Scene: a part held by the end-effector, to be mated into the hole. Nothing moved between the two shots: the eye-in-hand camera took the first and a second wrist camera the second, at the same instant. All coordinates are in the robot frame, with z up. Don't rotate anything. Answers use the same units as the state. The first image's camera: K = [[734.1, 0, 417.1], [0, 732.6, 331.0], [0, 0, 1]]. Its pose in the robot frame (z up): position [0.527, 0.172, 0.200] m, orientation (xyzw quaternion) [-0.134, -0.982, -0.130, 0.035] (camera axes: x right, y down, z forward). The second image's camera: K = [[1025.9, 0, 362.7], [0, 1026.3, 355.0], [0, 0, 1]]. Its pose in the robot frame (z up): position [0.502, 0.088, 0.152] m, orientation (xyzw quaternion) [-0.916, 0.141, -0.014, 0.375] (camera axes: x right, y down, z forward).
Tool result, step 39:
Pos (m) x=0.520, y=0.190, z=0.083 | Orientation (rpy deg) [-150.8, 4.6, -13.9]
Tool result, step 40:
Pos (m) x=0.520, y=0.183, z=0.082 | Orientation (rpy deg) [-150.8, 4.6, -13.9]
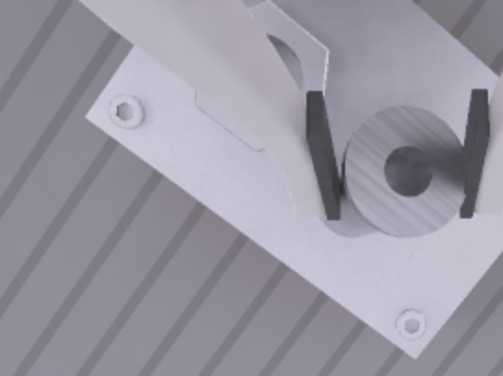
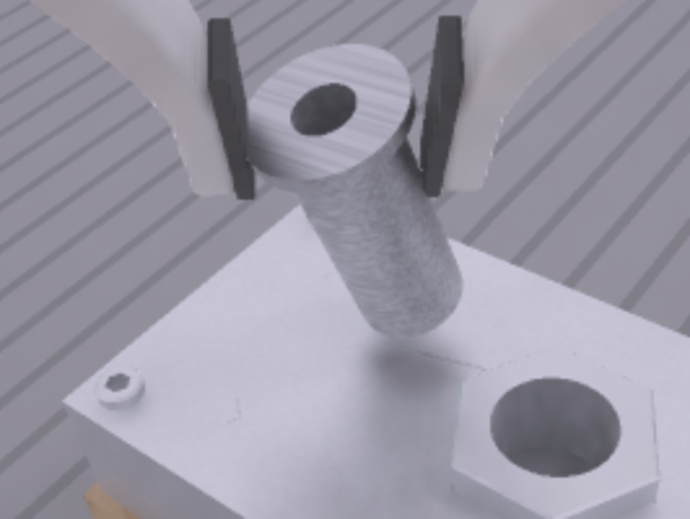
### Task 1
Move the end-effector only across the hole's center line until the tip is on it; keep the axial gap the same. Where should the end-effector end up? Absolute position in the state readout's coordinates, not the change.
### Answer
x=0.529, y=0.158, z=0.082

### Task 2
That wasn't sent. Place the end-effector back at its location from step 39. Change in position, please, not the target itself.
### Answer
x=0.000, y=0.007, z=0.001

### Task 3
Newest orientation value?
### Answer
[-150.8, 4.6, -13.9]

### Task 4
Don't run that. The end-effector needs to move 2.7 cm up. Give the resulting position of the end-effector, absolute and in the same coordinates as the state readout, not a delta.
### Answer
x=0.520, y=0.183, z=0.109
